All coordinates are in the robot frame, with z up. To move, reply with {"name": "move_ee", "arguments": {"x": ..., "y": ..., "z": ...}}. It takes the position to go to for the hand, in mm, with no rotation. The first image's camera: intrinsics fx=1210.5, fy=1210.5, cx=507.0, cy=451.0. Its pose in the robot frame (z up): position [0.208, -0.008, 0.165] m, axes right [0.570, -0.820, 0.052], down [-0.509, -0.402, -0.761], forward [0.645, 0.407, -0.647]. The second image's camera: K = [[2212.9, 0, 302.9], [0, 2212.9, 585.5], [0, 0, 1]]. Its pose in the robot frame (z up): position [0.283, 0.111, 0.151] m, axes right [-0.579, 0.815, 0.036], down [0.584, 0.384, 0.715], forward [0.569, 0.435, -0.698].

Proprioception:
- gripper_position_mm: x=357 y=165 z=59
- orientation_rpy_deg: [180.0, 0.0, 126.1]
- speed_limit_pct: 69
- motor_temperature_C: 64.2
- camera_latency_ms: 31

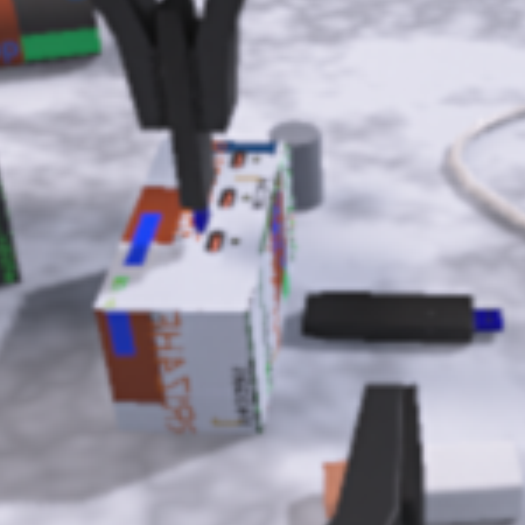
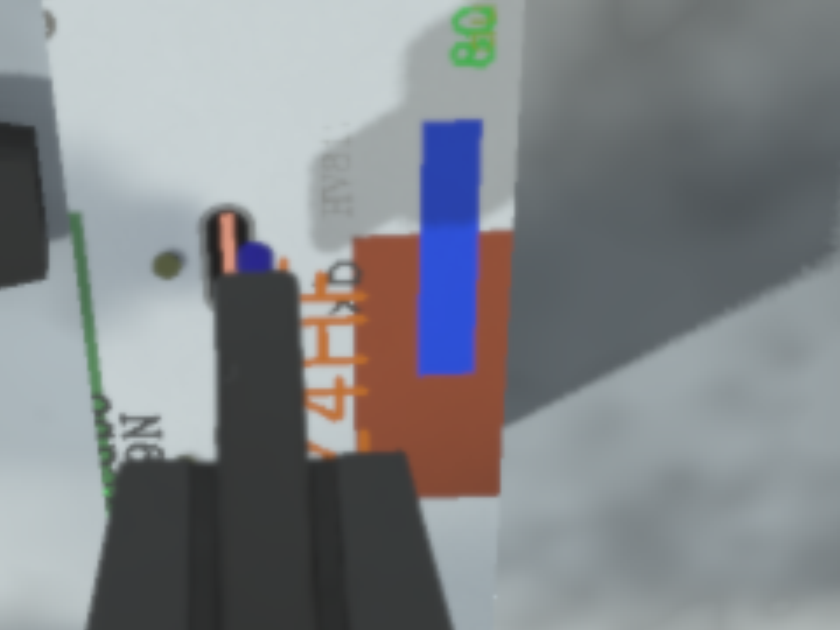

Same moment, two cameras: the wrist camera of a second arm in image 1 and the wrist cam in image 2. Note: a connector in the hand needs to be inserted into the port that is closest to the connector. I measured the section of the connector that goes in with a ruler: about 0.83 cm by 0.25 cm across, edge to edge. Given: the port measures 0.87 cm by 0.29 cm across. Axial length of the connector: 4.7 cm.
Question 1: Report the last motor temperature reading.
64.2 C
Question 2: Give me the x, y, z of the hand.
x=357 y=165 z=59
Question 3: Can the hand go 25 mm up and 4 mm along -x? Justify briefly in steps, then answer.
Now at x=357 y=165 z=59
Move by x=-4 y=0 z=25
x: 357 - 4 = 353
y: 165 + 0 = 165
z: 59 + 25 = 84
Final answer: {"name": "move_ee", "arguments": {"x": 353, "y": 165, "z": 84}}
